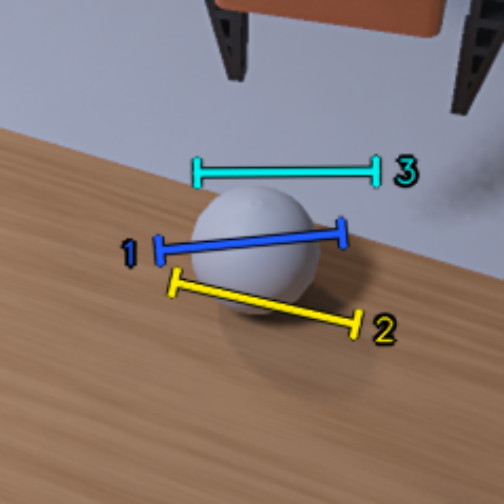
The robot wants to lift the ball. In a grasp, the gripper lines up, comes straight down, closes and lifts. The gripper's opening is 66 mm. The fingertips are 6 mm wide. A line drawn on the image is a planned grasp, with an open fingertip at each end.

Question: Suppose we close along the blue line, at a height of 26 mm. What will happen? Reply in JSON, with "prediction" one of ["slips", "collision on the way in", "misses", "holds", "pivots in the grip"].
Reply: {"prediction": "holds"}
